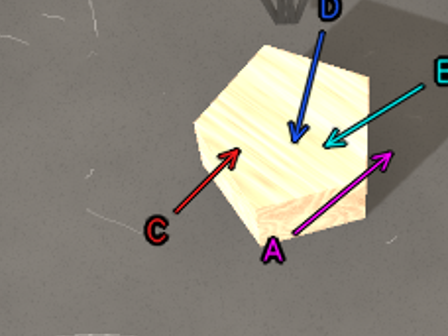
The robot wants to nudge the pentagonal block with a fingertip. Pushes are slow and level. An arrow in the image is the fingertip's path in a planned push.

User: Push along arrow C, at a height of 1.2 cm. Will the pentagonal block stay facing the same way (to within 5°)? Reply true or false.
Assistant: false
